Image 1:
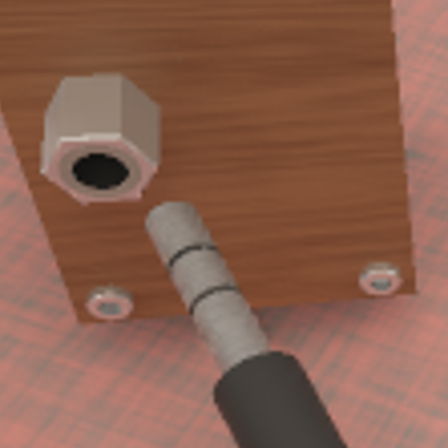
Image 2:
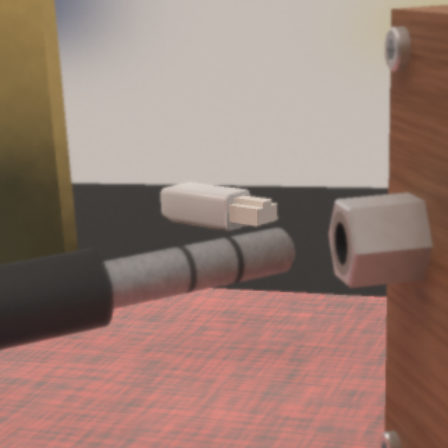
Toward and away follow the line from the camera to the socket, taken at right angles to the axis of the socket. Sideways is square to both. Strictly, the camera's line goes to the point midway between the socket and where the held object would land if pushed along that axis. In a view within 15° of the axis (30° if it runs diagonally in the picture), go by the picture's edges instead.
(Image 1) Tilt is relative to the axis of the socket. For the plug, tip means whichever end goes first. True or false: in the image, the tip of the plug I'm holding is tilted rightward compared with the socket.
False

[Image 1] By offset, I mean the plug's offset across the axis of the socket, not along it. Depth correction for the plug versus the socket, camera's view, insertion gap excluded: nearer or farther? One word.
farther

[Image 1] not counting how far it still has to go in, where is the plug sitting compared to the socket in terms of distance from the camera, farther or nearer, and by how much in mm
nearer, 4.0 mm

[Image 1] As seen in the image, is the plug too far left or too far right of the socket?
Too far right

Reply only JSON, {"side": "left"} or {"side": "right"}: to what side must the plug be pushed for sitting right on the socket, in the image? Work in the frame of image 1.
{"side": "left"}

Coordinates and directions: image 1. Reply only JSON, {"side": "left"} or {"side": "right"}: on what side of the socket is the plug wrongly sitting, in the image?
{"side": "right"}
